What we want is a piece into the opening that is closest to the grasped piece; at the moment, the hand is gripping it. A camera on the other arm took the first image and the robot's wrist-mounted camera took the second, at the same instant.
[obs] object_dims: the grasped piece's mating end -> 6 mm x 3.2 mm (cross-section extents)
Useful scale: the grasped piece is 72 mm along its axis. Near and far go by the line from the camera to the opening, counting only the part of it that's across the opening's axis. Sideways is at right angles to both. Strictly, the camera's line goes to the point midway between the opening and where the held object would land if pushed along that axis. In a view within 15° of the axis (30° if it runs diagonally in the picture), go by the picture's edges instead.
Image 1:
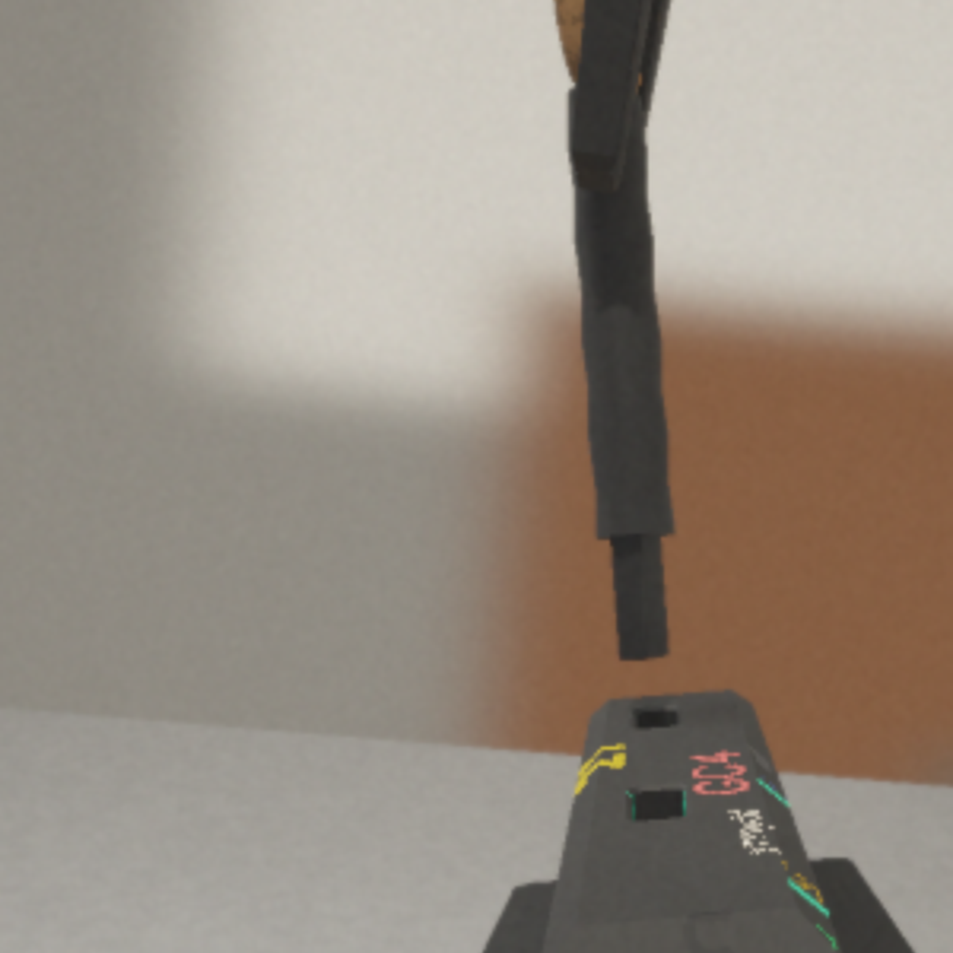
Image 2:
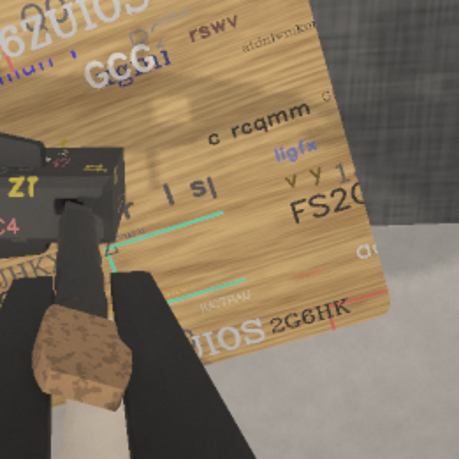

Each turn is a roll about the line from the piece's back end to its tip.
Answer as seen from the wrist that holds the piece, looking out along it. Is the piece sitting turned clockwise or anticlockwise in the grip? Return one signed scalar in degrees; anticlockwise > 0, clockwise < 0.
-20
